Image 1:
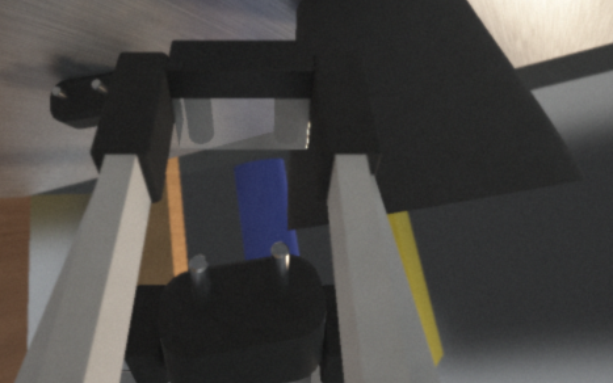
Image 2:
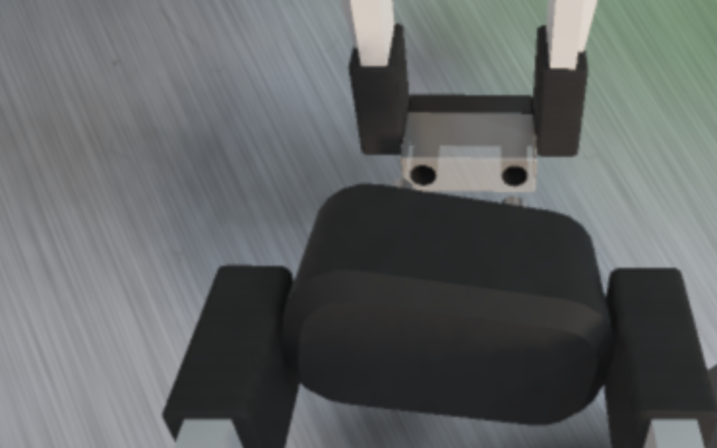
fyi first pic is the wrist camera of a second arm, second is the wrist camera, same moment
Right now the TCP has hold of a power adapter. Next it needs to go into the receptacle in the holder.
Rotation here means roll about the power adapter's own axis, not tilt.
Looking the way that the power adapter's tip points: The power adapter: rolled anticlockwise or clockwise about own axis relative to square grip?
Clockwise
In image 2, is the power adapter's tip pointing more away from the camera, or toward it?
Away
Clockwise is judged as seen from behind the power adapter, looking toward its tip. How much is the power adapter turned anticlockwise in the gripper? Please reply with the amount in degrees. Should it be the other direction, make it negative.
-10
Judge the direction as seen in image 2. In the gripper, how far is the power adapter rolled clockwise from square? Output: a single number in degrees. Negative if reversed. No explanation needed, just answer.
10
